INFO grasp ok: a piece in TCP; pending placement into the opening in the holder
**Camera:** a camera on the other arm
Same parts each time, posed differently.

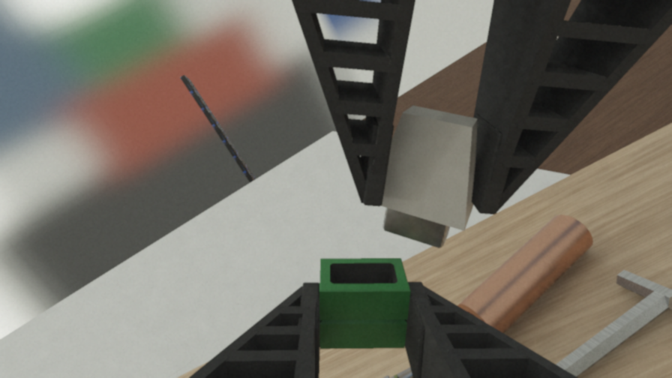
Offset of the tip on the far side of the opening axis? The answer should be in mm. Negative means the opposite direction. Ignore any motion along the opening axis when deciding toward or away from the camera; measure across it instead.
+8.9
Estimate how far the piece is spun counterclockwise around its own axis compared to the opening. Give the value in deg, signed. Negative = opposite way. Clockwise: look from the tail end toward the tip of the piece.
-26
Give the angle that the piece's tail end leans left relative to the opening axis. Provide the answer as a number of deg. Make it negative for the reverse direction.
-6
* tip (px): (414, 233)
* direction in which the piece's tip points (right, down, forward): [-0.11, 0.90, 0.42]
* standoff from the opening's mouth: 10.3 mm

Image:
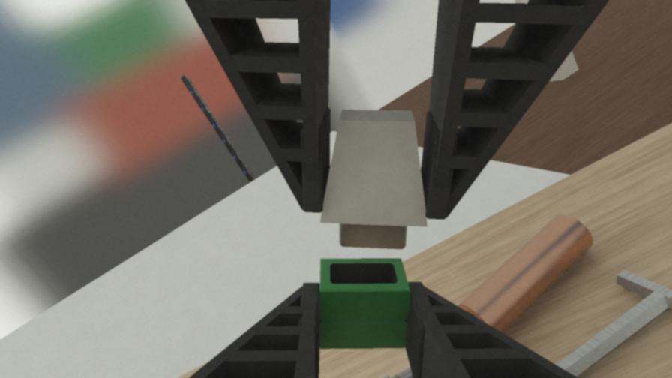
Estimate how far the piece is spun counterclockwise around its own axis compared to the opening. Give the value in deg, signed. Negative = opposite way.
-6
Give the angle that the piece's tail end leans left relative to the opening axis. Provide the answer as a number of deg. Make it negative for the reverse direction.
+1
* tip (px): (372, 239)
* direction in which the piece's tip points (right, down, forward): [0.01, 0.91, 0.43]
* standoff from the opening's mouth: 11.8 mm

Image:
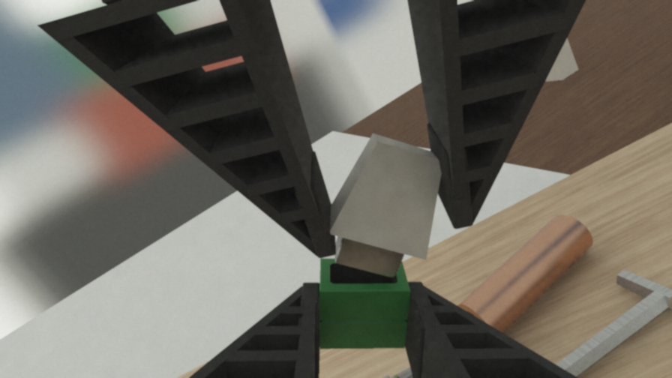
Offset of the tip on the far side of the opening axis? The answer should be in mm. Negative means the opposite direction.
-0.5
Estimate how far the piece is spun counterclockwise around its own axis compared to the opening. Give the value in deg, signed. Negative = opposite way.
0
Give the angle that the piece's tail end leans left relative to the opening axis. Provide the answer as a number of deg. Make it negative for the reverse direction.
-16
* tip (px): (363, 263)
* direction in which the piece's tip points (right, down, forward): [-0.30, 0.91, 0.29]
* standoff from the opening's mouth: 4.0 mm

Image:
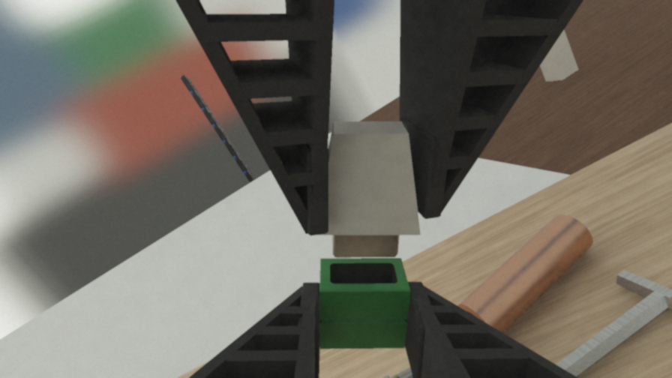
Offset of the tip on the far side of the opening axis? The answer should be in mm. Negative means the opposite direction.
0.0
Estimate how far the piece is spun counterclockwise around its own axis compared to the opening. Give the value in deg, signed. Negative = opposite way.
0
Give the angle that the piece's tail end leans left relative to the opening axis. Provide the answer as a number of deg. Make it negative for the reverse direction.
0
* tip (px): (364, 248)
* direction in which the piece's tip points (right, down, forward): [-0.01, 0.90, 0.43]
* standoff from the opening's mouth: 8.7 mm

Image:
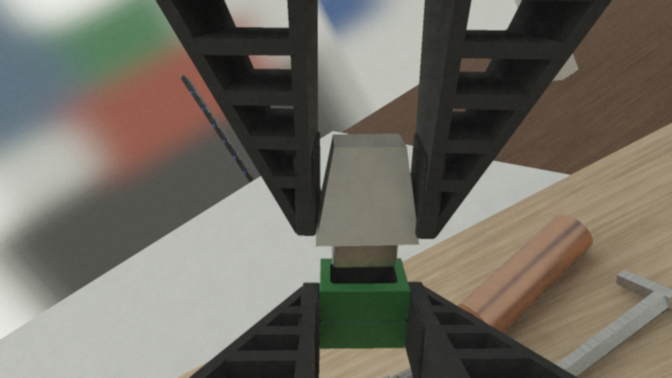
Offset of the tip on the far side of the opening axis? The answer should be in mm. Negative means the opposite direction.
+0.5
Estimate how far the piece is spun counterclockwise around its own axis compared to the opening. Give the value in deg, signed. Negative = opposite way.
+1
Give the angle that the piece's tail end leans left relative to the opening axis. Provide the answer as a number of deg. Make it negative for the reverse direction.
0
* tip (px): (363, 258)
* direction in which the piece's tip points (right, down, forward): [-0.01, 0.91, 0.42]
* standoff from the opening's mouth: 5.0 mm

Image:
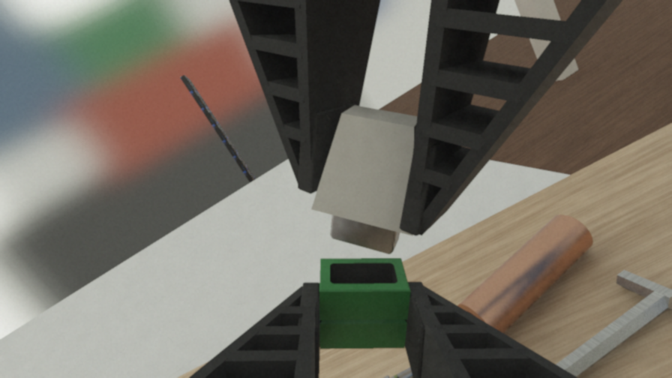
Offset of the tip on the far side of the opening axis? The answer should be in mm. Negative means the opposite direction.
+0.4
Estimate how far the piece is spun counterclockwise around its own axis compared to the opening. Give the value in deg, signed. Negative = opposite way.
-21
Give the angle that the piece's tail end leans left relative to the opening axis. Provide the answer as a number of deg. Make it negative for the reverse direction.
-5
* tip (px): (364, 239)
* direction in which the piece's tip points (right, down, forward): [-0.10, 0.90, 0.42]
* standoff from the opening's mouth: 11.8 mm

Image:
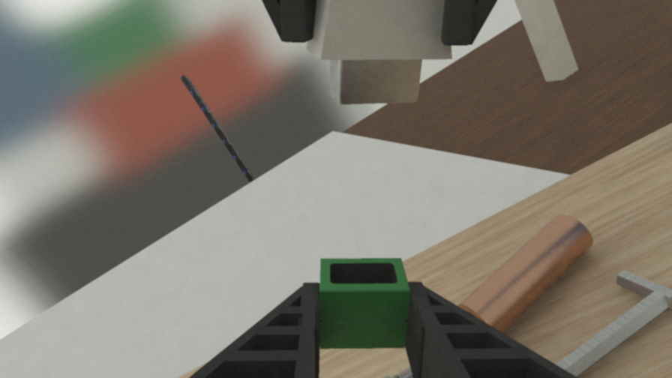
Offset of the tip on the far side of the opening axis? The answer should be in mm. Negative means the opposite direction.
-7.8
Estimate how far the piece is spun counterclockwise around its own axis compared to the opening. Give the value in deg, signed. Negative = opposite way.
+13
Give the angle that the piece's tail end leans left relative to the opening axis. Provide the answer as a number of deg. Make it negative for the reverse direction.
-1
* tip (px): (372, 99)
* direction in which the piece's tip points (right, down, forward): [-0.03, 0.91, 0.42]
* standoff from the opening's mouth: 54.7 mm

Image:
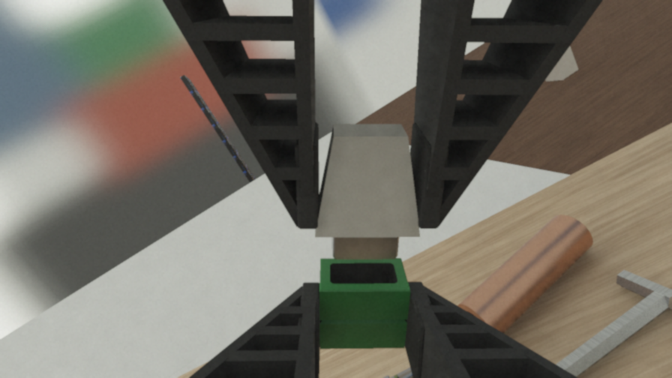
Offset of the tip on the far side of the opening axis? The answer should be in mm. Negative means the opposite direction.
0.0
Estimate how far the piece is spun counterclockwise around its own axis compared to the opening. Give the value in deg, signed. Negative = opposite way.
0
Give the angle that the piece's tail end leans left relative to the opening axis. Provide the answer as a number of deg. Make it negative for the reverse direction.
0
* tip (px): (363, 250)
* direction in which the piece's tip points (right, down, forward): [-0.01, 0.91, 0.42]
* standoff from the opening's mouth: 8.0 mm
